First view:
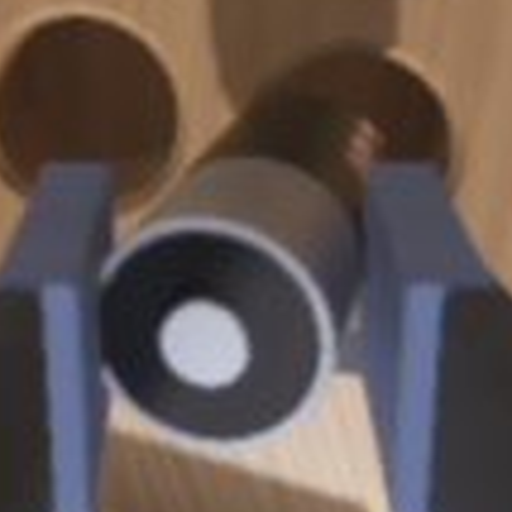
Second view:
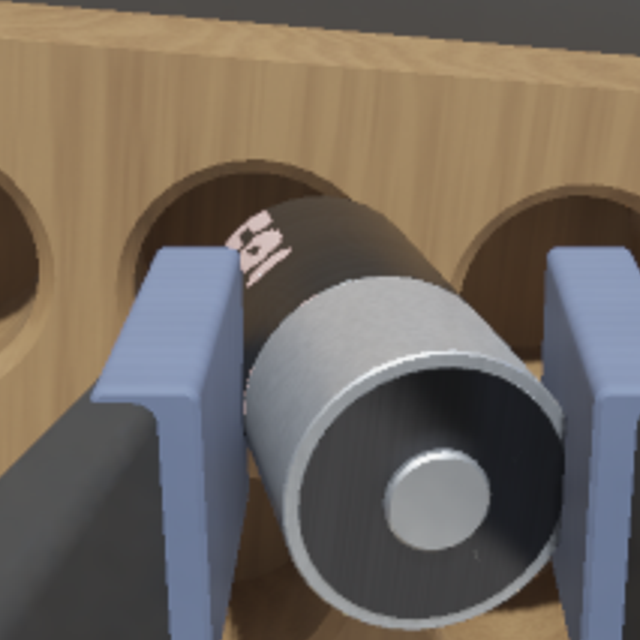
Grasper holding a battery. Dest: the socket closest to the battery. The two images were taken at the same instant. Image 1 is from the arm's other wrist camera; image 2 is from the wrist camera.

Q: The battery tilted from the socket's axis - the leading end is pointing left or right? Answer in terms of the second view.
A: Left
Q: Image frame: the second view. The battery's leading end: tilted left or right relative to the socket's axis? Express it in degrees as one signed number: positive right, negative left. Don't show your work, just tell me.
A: -7
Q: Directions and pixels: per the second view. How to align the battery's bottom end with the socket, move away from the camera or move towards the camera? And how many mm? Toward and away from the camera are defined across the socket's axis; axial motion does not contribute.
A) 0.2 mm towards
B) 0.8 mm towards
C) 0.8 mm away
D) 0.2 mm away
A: C
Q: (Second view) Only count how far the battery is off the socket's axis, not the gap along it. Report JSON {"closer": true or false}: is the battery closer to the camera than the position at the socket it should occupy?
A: {"closer": true}
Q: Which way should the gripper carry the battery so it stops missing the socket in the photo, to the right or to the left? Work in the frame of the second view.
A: It should carry it to the left.
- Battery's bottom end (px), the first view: (301, 184)
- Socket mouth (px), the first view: (351, 152)
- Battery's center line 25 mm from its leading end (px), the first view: (261, 250)
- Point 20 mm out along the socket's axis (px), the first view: (348, 197)
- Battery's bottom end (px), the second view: (315, 305)
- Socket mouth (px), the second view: (253, 292)
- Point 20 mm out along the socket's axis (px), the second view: (260, 352)
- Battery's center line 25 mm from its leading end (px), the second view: (365, 386)
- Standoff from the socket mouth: 10.2 mm
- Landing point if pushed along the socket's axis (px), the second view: (308, 277)
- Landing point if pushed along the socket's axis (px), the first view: (305, 162)
